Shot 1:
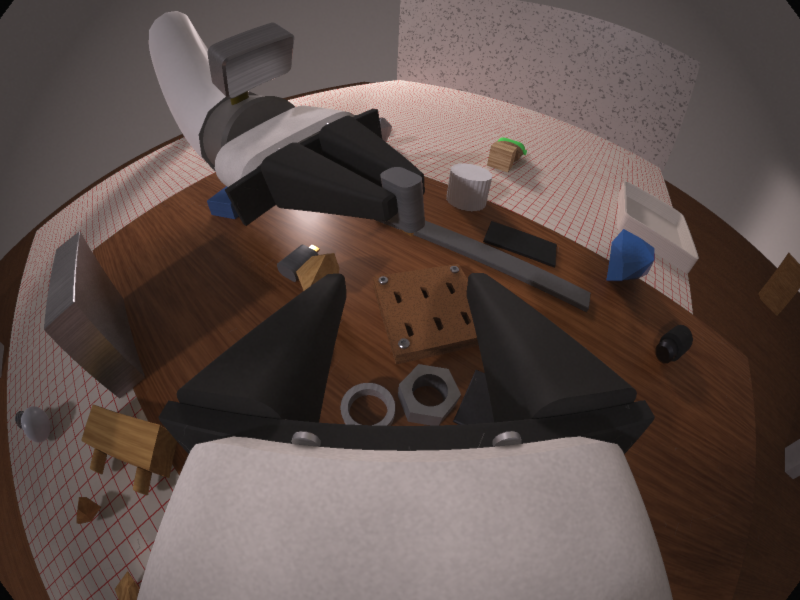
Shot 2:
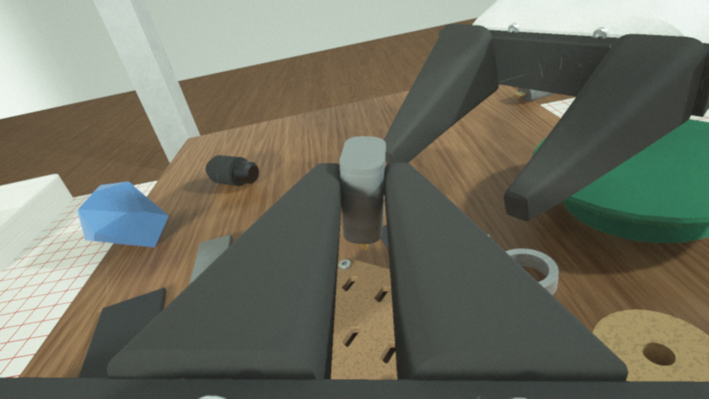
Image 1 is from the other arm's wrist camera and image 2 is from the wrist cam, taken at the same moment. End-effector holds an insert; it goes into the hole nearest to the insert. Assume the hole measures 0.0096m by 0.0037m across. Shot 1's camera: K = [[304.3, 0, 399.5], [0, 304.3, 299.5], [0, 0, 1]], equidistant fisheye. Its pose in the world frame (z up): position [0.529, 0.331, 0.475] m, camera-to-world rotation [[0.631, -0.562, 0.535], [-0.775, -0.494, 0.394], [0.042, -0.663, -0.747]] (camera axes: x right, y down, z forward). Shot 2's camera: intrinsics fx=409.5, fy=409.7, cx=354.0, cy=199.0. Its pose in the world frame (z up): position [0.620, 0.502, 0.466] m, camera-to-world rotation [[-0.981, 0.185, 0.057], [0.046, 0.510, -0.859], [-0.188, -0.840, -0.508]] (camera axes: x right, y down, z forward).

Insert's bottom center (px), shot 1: (407,231)
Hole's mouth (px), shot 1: (398,296)
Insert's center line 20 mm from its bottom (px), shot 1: (403,197)
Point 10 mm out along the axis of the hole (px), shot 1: (399,285)
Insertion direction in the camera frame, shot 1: [-0.04, 0.66, 0.75]
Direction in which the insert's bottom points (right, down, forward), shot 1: [0.11, 0.59, 0.80]
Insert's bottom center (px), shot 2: (364,241)
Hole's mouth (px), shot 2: (389,351)
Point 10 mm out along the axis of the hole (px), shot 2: (384,332)
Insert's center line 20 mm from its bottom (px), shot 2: (363,186)
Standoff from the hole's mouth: 48 mm
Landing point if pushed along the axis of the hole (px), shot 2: (387,344)
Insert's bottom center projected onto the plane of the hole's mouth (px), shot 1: (402,299)
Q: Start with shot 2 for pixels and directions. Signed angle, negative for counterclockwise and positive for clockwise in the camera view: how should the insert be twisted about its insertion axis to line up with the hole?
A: 26°
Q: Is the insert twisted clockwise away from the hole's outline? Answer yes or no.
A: No
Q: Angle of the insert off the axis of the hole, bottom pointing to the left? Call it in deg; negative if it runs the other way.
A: +9
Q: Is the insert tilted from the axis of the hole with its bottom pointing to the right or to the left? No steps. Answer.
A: Left
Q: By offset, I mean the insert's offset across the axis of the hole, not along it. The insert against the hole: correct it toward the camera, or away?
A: toward the camera
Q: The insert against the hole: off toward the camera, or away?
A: away
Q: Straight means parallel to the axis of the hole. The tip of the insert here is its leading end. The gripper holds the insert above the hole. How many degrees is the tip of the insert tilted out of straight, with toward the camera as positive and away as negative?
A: -4°
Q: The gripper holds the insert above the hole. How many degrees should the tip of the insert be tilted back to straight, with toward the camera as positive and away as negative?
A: +4°
